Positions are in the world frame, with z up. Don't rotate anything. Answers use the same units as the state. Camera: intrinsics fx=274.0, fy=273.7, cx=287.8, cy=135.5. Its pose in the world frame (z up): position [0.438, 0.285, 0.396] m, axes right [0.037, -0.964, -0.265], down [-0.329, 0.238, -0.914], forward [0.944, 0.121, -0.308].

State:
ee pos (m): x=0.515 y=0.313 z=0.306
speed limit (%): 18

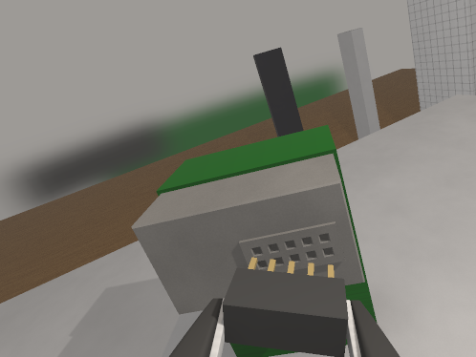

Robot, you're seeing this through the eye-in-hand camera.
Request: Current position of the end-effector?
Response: x=0.515 y=0.313 z=0.306

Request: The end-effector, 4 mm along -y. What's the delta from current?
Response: x=0.000 y=-0.004 z=0.000

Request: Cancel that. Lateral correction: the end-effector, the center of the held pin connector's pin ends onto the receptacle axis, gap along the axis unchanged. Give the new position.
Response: x=0.515 y=0.313 z=0.306
